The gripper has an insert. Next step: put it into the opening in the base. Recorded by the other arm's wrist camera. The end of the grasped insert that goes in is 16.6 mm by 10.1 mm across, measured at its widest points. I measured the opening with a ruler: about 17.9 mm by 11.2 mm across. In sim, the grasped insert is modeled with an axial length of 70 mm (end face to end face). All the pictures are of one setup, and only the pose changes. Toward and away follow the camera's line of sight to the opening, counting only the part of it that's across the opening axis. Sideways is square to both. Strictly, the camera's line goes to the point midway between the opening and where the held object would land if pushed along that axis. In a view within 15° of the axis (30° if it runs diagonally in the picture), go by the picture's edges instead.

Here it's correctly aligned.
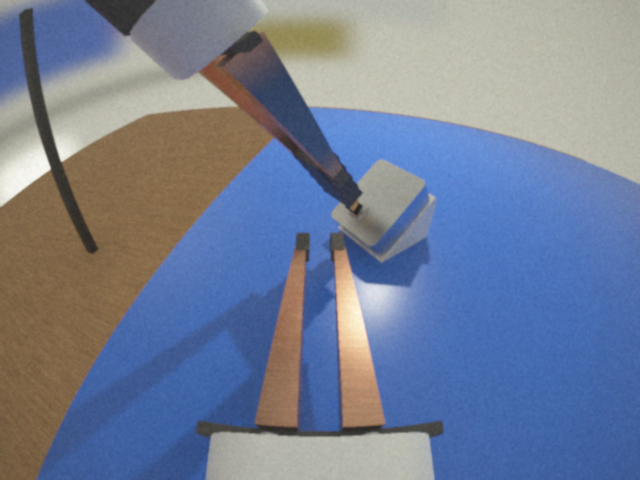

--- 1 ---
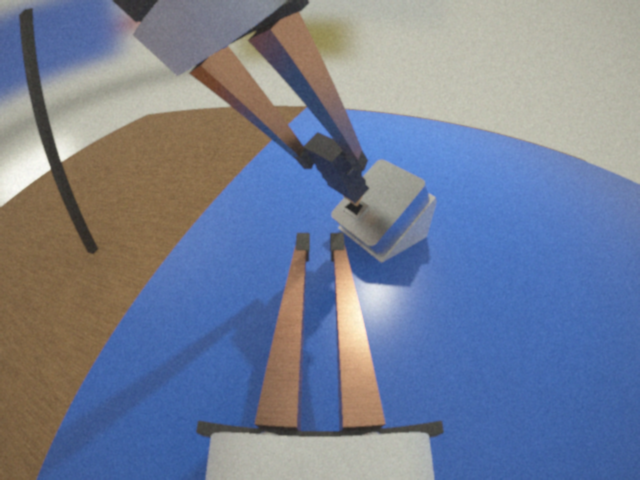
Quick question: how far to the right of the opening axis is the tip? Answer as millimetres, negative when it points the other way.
4.6
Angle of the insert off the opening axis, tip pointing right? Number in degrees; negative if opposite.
-4
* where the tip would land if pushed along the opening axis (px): (357, 202)

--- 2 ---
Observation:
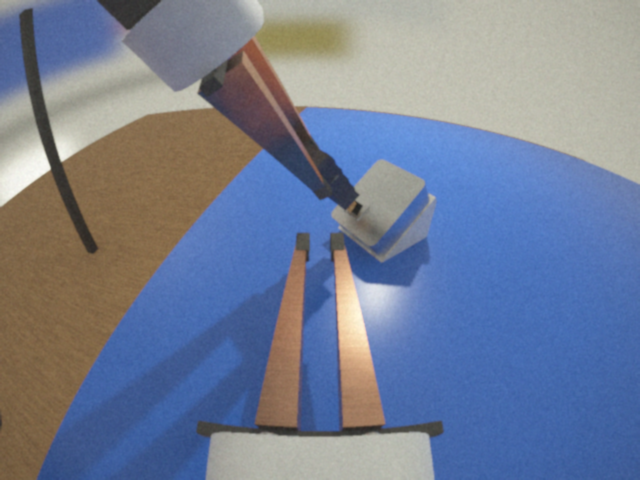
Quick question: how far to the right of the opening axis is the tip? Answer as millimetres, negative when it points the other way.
-3.0
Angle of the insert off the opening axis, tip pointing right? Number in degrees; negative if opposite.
0
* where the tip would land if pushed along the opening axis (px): (351, 208)
